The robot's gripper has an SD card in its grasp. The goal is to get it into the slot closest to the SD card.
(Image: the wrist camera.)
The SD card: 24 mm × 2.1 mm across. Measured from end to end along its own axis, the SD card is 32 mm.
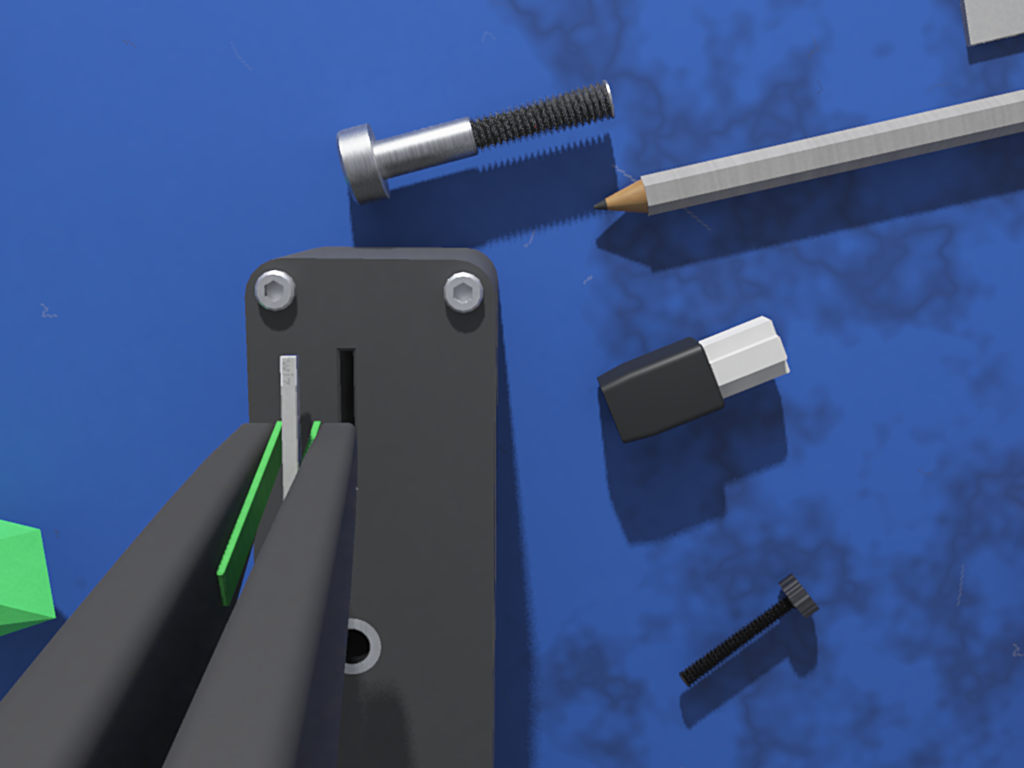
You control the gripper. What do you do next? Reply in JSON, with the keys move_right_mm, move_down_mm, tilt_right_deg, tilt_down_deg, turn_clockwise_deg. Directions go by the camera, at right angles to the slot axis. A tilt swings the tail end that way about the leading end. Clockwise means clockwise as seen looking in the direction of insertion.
{"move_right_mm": 7.9, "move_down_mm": 0.3, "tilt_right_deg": -11, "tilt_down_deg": 8, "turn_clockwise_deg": 1}

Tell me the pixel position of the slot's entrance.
x=347, y=419

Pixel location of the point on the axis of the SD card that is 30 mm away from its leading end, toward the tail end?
x=290, y=441

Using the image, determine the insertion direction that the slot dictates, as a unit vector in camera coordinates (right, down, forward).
[0.00, -0.18, 0.98]

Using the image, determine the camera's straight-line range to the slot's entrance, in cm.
18.3 cm

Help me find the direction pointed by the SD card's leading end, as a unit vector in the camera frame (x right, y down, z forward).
[-0.19, -0.03, 0.98]

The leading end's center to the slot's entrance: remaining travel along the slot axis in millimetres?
6.8 mm

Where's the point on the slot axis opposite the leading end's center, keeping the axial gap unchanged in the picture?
x=341, y=428

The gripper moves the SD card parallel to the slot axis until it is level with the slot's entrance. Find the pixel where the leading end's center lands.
x=301, y=418
